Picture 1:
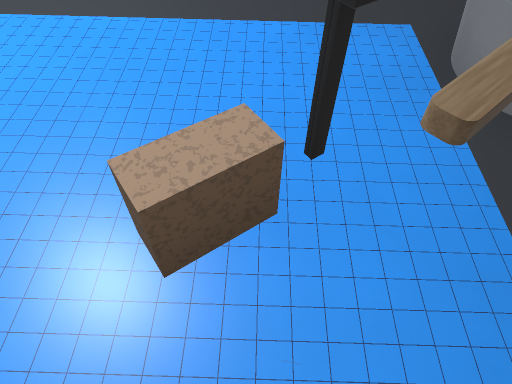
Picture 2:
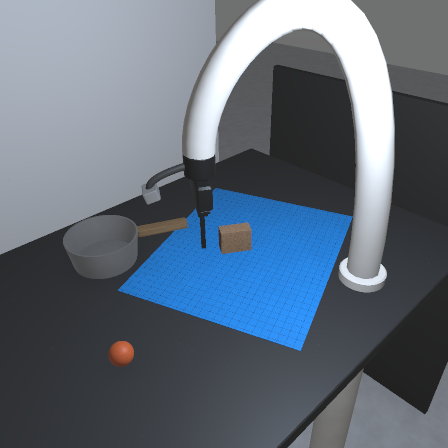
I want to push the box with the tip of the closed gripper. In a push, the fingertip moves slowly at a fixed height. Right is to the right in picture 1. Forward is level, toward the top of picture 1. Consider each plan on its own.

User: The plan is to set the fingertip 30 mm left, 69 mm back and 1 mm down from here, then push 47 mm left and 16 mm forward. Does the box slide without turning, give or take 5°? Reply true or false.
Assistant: false

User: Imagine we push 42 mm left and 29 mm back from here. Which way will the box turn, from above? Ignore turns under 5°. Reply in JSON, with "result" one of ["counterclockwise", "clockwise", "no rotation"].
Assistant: {"result": "no rotation"}

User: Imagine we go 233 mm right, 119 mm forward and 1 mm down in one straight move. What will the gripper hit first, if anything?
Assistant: The pan

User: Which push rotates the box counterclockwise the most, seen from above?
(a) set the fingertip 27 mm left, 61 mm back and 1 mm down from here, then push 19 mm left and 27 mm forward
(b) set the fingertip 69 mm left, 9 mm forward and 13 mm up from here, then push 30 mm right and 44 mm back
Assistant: (a)

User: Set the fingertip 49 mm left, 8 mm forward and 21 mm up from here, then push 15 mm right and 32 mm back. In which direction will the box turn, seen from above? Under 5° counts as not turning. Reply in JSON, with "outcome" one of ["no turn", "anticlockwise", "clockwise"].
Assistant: {"outcome": "clockwise"}

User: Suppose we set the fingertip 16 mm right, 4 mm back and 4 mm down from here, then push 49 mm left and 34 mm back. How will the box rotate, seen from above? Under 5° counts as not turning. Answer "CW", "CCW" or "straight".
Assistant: CW

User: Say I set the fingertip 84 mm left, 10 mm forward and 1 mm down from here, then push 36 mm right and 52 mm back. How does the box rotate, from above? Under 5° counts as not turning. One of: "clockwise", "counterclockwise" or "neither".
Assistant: clockwise
